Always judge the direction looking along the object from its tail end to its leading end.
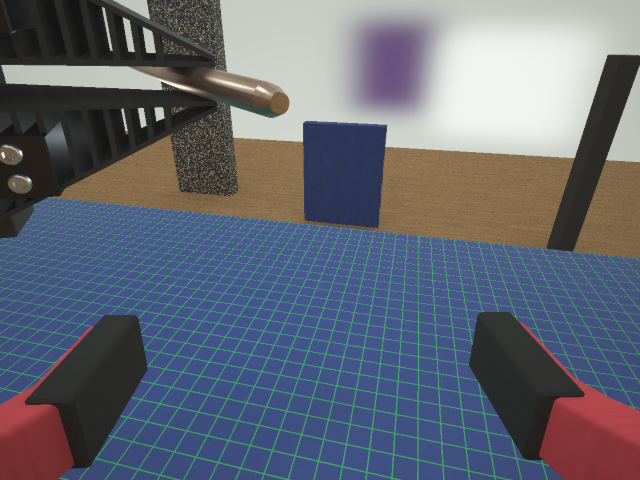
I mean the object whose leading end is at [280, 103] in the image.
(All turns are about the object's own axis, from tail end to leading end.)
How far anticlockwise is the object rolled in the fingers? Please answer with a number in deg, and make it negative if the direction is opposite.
20
